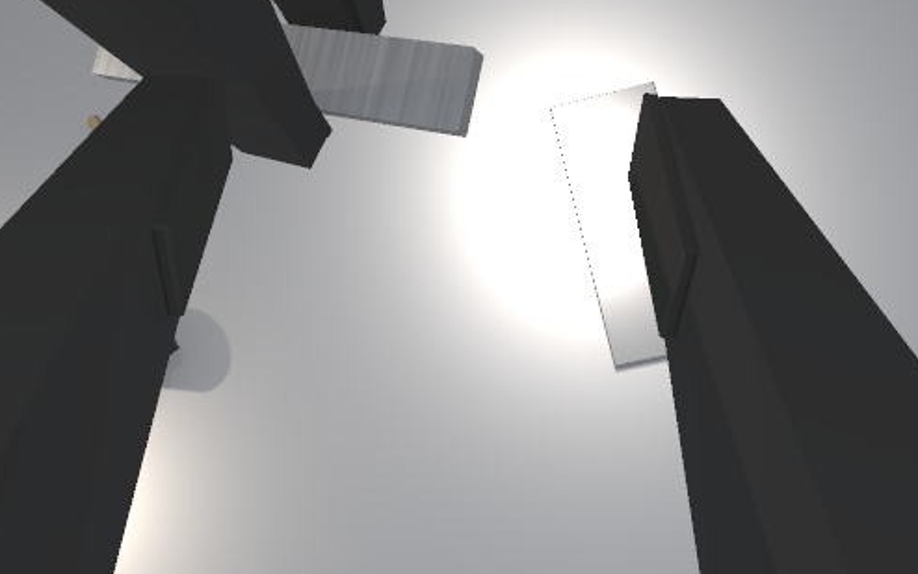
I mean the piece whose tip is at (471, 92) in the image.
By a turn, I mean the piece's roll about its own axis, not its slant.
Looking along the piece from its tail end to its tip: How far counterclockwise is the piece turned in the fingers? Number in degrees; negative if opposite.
-21
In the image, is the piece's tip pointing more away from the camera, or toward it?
Toward
